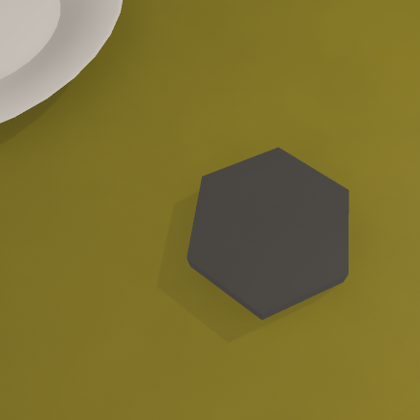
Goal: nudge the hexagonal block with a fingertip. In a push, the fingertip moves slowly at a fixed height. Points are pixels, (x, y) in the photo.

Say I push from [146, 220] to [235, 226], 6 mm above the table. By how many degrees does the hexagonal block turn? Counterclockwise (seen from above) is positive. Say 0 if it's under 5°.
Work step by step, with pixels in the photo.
In the photo, it goes mostly right.
The center of mass is at [270, 227].
The push's line passes through the center of mass.
Pushing right, through the center of mass, slides it with almost no turn.
Answer: 0
